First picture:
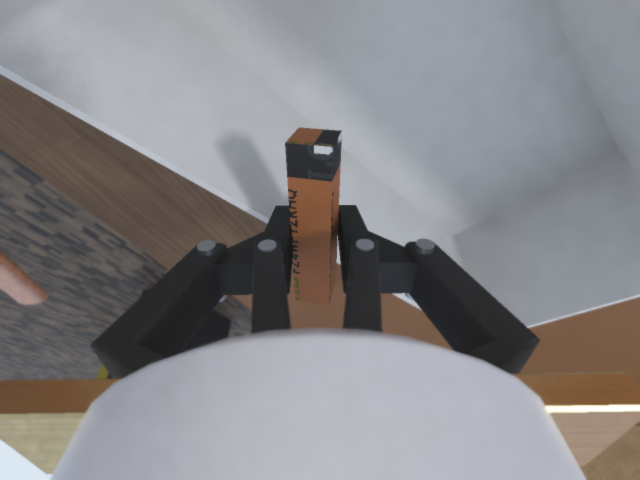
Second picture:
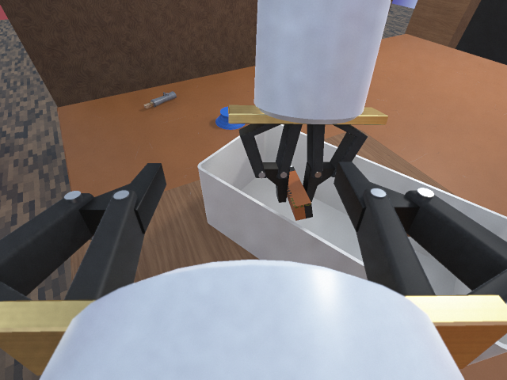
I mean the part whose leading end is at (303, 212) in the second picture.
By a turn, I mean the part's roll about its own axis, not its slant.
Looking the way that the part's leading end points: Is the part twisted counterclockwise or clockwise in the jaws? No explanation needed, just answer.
clockwise
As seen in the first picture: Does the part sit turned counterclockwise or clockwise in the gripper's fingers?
clockwise
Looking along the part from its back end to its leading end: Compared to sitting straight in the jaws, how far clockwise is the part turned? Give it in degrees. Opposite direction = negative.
14
